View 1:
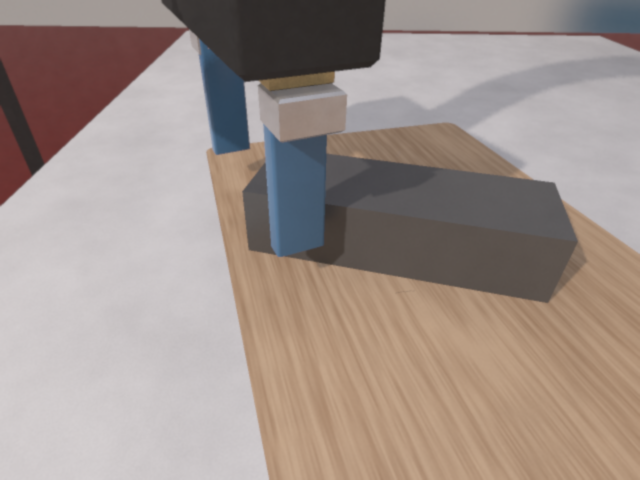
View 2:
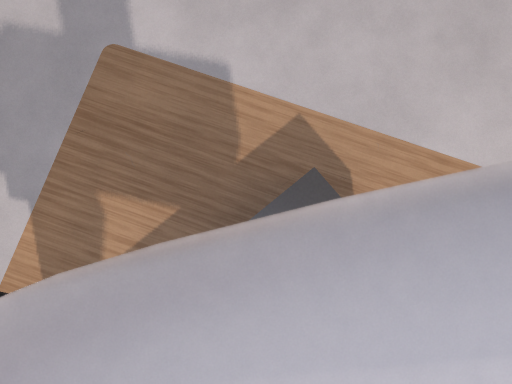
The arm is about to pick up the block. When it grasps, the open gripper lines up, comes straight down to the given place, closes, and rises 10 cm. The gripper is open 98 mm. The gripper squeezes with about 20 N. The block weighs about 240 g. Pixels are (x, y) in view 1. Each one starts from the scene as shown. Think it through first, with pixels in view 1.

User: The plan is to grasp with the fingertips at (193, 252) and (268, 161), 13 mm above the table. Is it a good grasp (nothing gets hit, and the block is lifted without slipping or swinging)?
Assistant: Way in: clear.
Between the pads: nothing. They close 5 mm to the side of it.
Answer: No

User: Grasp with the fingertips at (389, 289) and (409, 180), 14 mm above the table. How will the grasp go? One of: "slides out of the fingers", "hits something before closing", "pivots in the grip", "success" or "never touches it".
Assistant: Way in: clear.
The fingers overlap it by 22 mm from their tips.
Width at the pads: 50 mm
Once gripped, the pads press on it head-on.
Weight: about 240 g
Center of mass: (398, 217), 2 mm horizontally from the middle of where it's gripped
The pads can hold that.
Answer: success

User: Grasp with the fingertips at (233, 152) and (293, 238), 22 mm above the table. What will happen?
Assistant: Way in: clear.
The fingers overlap it by 14 mm from their tips.
They only catch its edge, so the first finger pushes it aside.
Answer: A finger catches its edge, and pushes it aside.

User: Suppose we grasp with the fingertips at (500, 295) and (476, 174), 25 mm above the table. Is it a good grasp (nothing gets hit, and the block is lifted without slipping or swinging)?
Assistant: Way in: clear.
The fingers overlap it by 10 mm from their tips.
Width at the pads: 52 mm
Once gripped, the pads press on it about 5° from head-on.
Weight: about 240 g
Center of mass: (398, 217), 41 mm horizontally from the middle of where it's gripped
The pads can hold that.
Answer: Yes

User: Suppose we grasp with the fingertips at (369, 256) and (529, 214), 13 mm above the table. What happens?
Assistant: Way in: a finger hits the block at (360, 206).
Answer: A finger hits the block on the way in.

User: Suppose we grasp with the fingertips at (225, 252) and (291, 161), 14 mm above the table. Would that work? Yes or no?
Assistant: Way in: clear.
The fingers overlap it by 22 mm from their tips.
Width at the pads: 50 mm
Once gripped, the pads press on it head-on.
Weight: about 240 g
Center of mass: (398, 217), 71 mm horizontally from the middle of where it's gripped
The pads can hold that.
Answer: Yes

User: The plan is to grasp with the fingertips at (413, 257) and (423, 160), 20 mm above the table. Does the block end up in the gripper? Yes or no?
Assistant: Way in: clear.
The fingers overlap it by 16 mm from their tips.
Width at the pads: 51 mm
Once gripped, the pads press on it head-on.
Weight: about 240 g
Center of mass: (398, 217), 9 mm horizontally from the middle of where it's gripped
The pads can hold that.
Answer: Yes

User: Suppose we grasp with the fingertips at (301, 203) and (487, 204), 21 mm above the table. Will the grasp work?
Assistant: Way in: a finger hits the block at (505, 190).
Answer: No.
